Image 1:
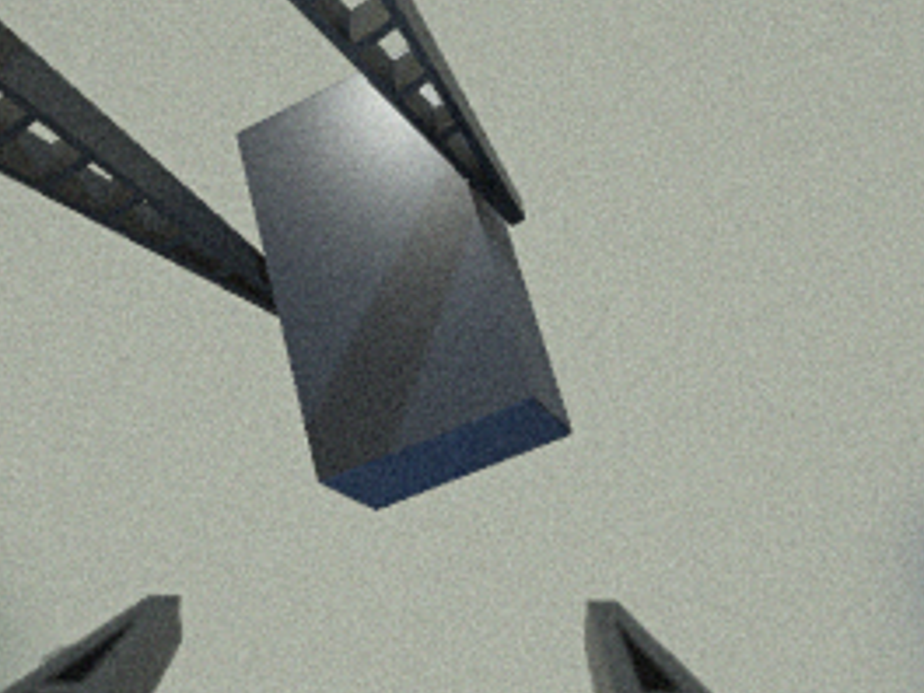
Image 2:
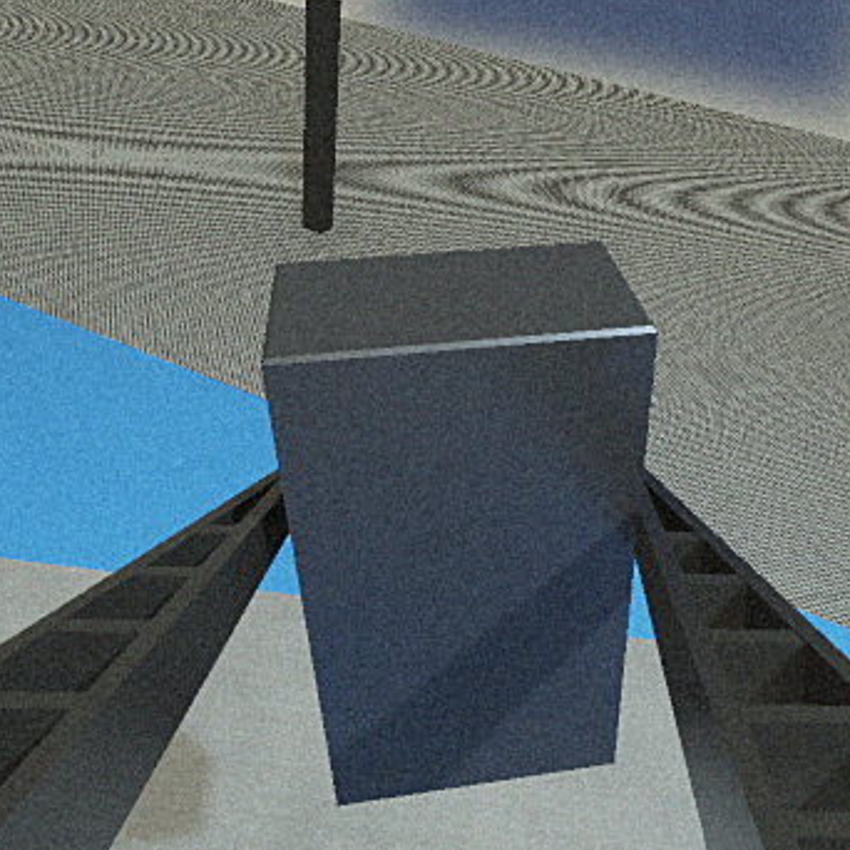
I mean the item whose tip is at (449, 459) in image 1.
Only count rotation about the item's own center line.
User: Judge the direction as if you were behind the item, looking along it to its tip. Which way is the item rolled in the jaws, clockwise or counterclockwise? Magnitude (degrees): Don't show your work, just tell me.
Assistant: 11° counterclockwise
